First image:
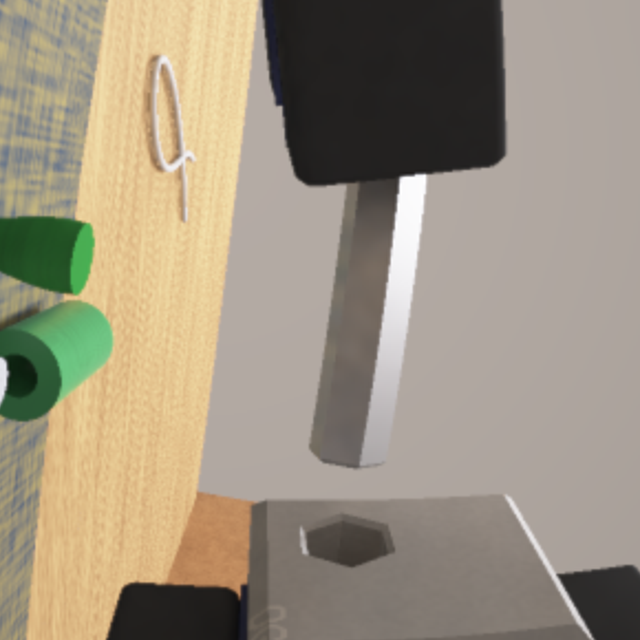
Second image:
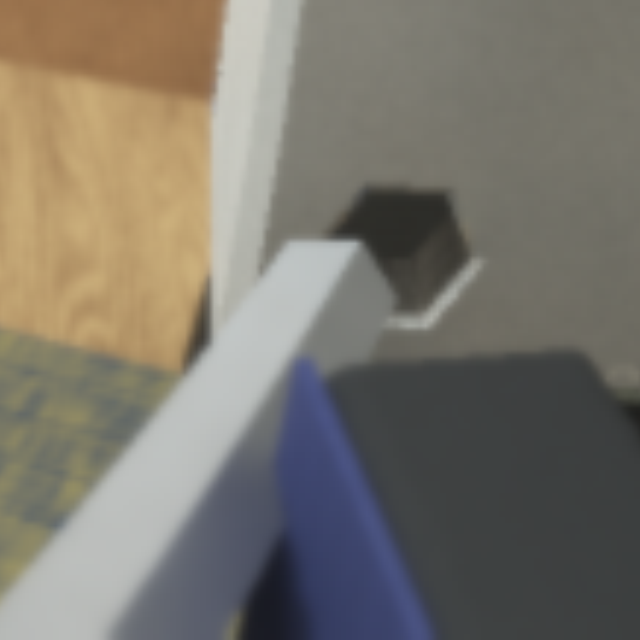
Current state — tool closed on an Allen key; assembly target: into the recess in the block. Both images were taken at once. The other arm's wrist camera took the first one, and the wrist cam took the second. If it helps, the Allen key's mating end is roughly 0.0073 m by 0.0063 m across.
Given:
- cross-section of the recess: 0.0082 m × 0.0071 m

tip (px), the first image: (346, 459)
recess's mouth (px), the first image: (346, 538)
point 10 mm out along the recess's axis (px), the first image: (355, 440)
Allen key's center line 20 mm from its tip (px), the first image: (378, 243)
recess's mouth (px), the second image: (397, 257)
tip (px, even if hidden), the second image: (326, 298)
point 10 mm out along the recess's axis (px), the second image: (413, 332)
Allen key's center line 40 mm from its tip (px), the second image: (133, 596)
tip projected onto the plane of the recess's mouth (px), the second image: (320, 253)
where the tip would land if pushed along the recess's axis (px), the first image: (341, 516)
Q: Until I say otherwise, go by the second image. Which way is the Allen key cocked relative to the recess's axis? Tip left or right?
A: right
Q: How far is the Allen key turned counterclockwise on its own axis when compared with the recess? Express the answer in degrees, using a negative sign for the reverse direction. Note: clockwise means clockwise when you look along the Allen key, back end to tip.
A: 10.1
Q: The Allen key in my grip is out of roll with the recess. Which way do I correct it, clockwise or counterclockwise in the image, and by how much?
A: Clockwise, by 10.1°.
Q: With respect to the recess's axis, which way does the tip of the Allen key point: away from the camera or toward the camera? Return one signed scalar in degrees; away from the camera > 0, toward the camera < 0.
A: 10.5
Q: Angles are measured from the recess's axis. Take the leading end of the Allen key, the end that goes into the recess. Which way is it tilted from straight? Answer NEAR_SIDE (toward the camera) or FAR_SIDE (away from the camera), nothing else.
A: FAR_SIDE
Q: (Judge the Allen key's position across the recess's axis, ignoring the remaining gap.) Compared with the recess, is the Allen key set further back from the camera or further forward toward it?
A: Further forward
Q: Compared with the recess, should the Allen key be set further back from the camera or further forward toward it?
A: Further back
